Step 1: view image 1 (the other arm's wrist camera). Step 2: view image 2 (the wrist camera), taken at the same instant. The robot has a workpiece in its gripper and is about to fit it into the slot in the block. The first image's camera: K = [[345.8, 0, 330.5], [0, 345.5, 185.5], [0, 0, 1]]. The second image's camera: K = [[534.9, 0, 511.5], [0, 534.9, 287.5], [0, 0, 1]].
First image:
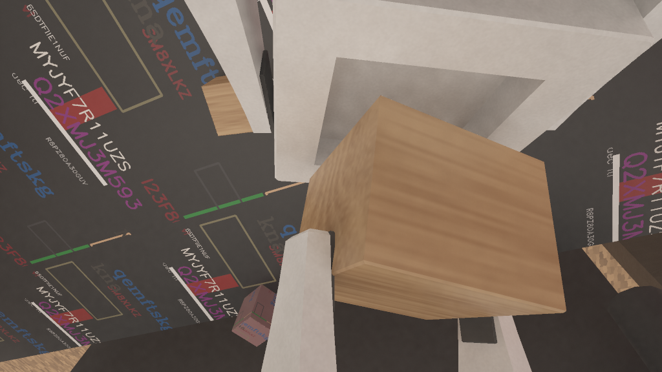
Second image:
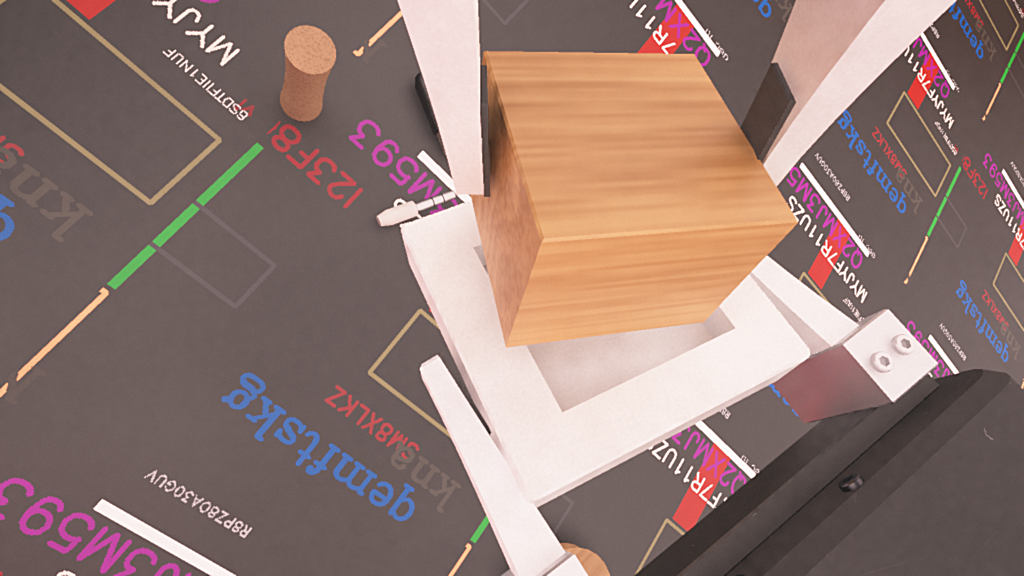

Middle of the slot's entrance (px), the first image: (407, 130)
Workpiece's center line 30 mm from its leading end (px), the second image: (620, 156)
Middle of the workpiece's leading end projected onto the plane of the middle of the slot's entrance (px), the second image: (574, 267)

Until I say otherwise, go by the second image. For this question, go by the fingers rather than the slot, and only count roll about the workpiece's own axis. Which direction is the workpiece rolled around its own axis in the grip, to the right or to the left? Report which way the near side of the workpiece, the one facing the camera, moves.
Right
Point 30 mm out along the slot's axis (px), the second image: (626, 212)

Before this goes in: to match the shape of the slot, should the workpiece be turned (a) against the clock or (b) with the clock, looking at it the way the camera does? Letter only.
a
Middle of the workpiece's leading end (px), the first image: (411, 170)
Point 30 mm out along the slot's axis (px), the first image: (418, 234)
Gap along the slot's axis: 8.3 mm
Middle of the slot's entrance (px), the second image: (600, 286)
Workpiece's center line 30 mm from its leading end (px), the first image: (406, 273)
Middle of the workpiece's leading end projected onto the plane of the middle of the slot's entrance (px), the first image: (408, 145)
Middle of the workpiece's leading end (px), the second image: (579, 249)

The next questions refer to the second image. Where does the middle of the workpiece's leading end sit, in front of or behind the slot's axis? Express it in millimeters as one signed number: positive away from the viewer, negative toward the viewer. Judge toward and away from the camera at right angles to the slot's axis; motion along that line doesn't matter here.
3.3

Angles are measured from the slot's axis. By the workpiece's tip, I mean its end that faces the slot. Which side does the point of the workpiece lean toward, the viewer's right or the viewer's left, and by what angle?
The viewer's left, 5.8°

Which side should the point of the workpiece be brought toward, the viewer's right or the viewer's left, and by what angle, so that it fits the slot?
The viewer's right, 5.8°

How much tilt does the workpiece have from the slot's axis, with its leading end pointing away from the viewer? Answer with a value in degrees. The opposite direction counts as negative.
-5.5

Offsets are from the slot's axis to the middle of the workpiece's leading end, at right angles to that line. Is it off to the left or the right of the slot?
left

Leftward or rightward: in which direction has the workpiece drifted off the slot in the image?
Leftward
